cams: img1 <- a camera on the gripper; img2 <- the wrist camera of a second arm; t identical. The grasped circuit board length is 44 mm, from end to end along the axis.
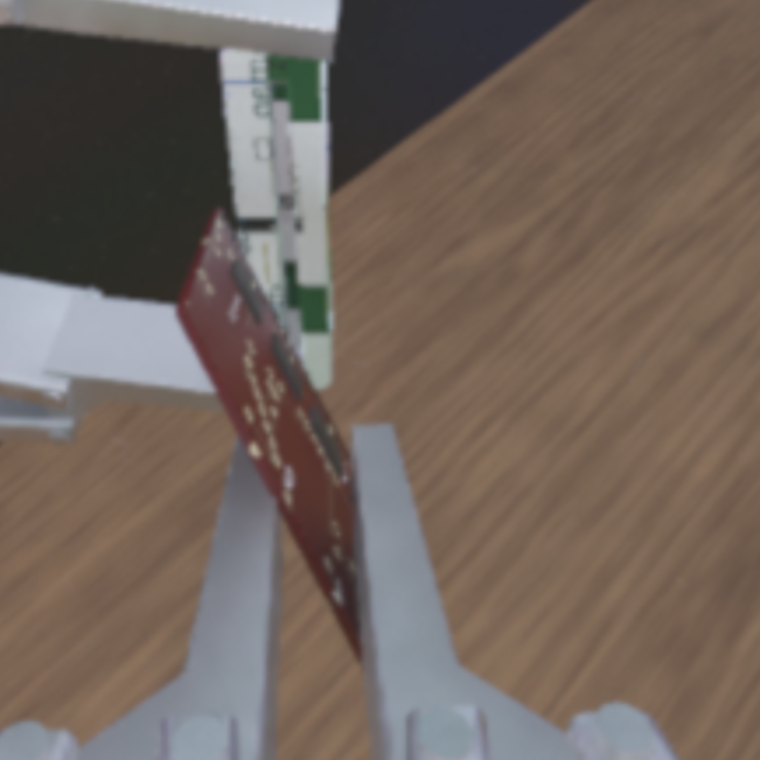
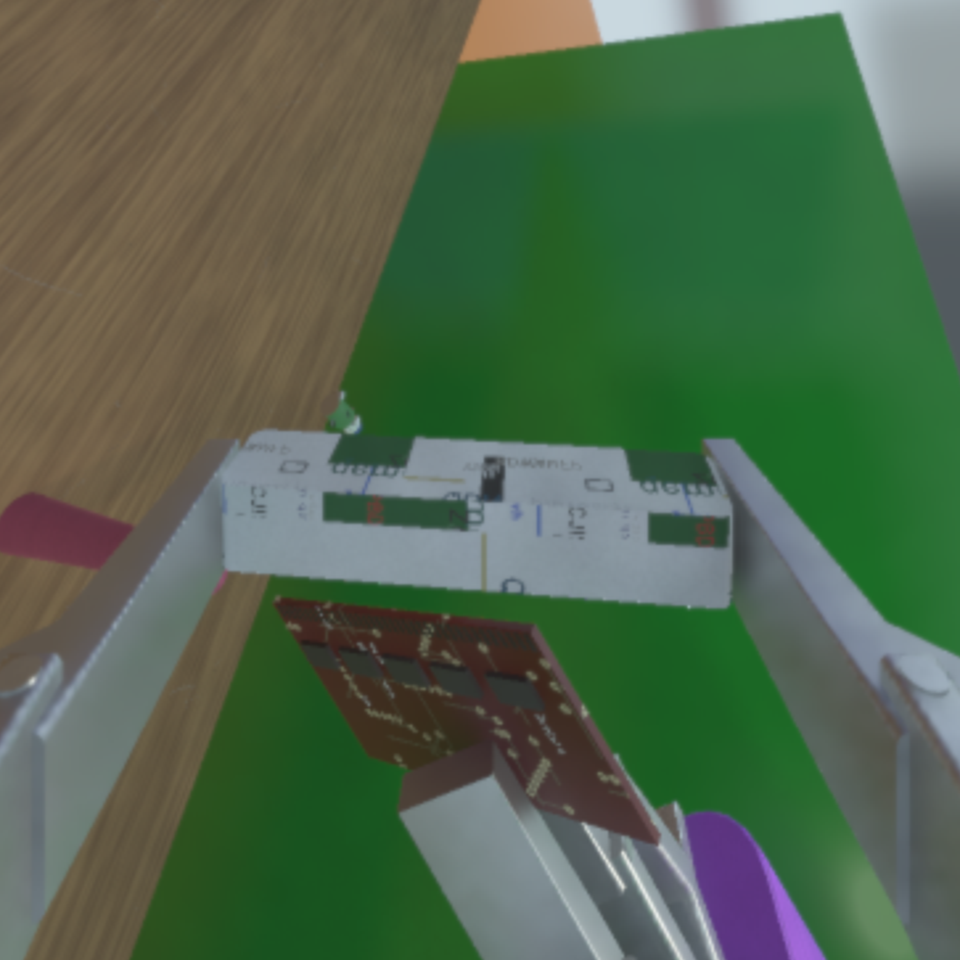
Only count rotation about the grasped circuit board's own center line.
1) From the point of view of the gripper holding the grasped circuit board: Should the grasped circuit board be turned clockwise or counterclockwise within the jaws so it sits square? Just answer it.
Clockwise

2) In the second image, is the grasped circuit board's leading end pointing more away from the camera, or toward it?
Toward

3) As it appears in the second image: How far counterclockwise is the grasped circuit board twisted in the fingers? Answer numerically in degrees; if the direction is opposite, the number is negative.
-26
